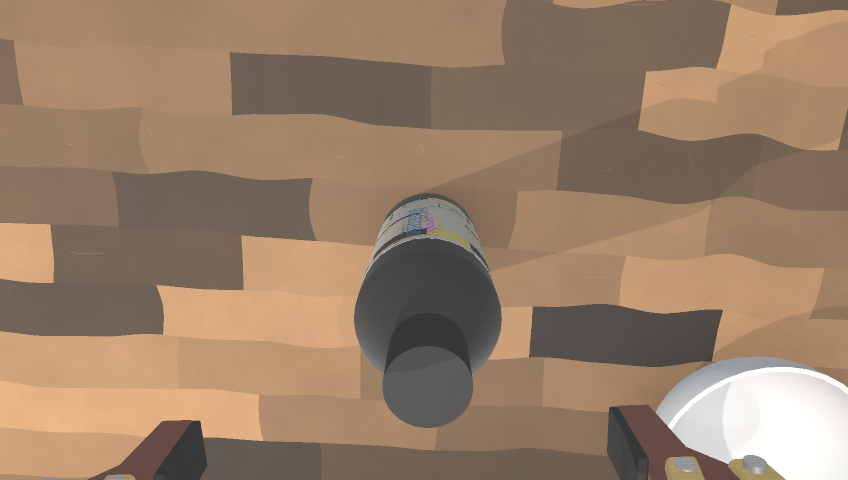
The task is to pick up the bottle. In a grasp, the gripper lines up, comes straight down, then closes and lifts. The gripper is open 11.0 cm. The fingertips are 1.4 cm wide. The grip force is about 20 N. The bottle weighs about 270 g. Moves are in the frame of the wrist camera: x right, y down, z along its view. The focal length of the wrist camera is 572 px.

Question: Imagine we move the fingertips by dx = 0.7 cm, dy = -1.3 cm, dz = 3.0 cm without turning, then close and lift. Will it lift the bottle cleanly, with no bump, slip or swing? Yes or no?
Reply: Yes

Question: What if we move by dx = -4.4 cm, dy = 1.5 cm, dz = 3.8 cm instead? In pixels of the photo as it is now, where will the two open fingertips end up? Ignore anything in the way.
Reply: [117, 448] and [441, 437]

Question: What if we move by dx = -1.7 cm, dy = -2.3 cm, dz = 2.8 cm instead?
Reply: [186, 341] and [527, 328]

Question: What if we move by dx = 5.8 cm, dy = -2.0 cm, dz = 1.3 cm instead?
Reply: [416, 361] and [789, 347]

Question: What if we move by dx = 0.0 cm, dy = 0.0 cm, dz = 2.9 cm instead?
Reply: [239, 410] and [578, 399]

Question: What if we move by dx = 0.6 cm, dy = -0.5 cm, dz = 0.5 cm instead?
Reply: [230, 420] and [622, 407]

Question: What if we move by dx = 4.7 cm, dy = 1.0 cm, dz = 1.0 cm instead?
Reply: [379, 465] and [760, 453]
